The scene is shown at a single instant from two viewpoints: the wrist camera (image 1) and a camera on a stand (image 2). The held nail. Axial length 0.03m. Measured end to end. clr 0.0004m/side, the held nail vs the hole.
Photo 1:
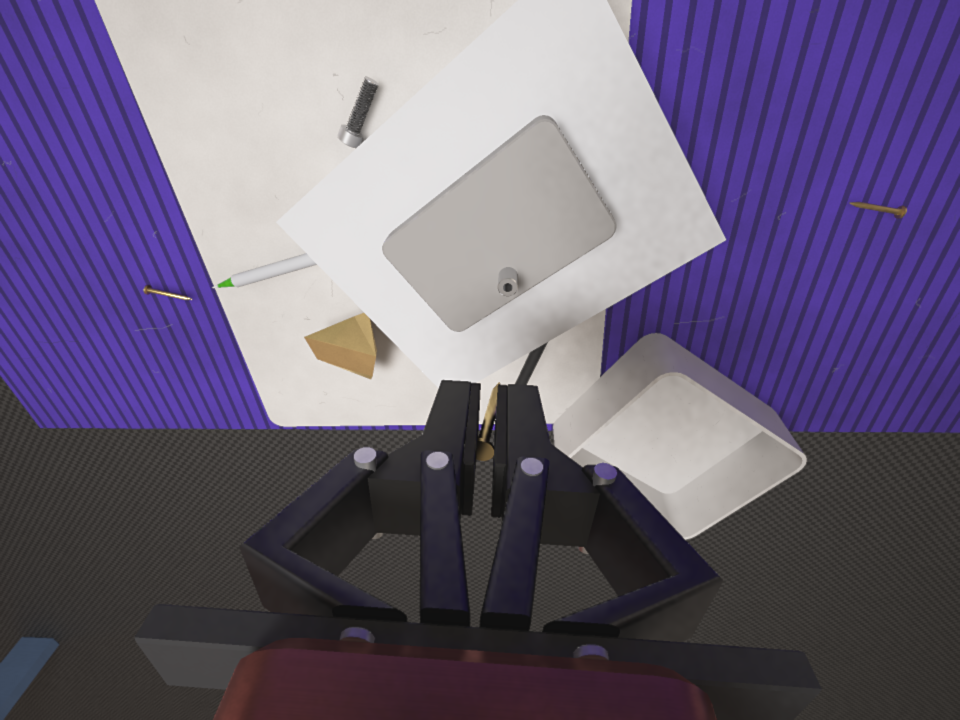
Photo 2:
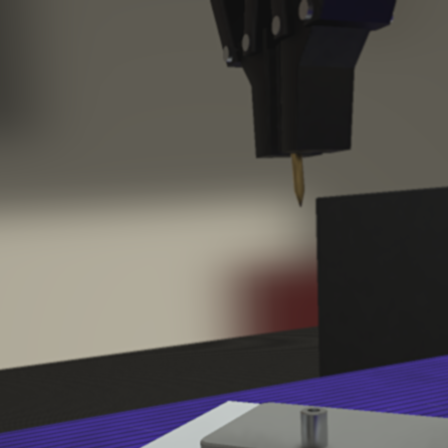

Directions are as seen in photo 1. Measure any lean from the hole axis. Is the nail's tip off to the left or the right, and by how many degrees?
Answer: The right, 7.4°

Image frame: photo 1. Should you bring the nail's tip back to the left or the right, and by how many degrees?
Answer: The left, 7.4°

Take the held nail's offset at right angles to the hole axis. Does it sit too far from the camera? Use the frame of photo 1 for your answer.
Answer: Yes.

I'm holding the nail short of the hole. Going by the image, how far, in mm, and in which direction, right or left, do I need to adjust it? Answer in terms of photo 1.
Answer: 1.5 mm, right

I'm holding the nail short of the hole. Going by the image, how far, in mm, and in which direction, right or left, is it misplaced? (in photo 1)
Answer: 1.5 mm, left
